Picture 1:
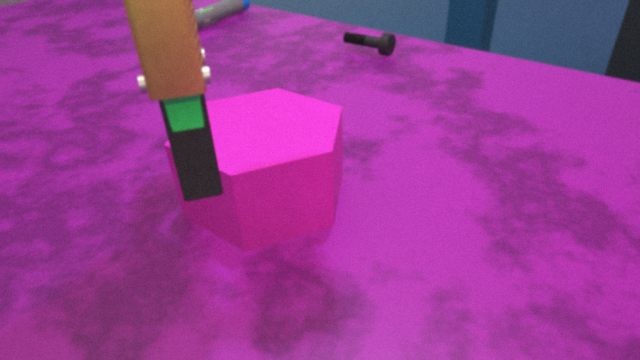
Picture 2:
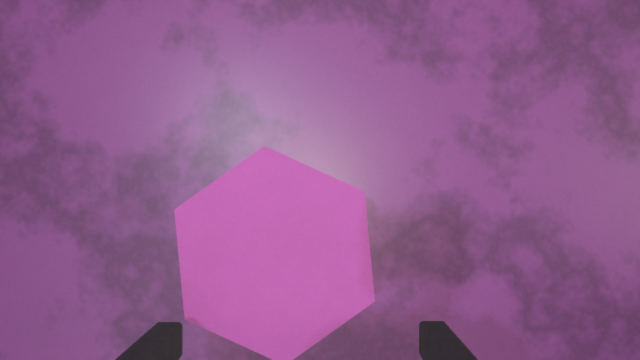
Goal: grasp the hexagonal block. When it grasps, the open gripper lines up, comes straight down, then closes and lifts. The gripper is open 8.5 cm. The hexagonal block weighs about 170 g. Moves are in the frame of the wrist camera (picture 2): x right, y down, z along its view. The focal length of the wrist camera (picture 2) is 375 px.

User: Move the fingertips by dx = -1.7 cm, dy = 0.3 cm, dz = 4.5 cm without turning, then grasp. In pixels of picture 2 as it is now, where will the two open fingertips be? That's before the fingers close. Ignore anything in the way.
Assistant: (180, 304) and (357, 304)

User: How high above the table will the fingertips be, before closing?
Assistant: 0.3 cm

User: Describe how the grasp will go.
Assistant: It slips out as the fingers close.
